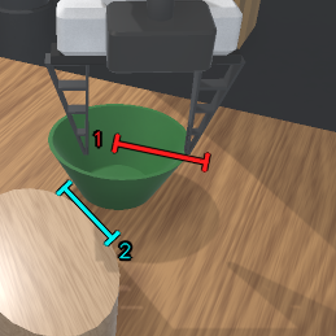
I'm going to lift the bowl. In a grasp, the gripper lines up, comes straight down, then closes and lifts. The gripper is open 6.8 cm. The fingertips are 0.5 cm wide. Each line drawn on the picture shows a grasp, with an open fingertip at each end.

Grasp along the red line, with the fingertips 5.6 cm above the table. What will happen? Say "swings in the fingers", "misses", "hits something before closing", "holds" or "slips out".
misses
